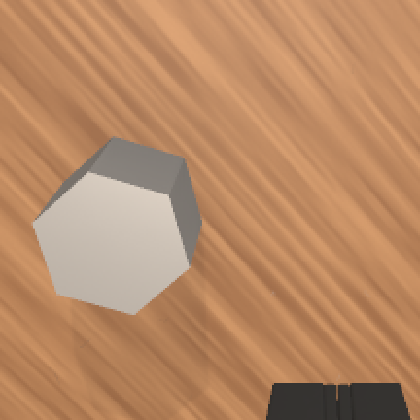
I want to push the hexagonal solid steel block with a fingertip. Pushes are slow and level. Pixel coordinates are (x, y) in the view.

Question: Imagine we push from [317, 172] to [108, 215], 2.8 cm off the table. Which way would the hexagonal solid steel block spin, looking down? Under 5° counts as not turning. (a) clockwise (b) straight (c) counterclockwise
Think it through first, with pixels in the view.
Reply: In the view, it goes mostly left.
The center of mass is at [123, 222]. Projected to the push's height, it's at [115, 238].
The push's line passes above the center of mass.
Pushing left, above the center of mass, turns it counterclockwise.
Answer: c
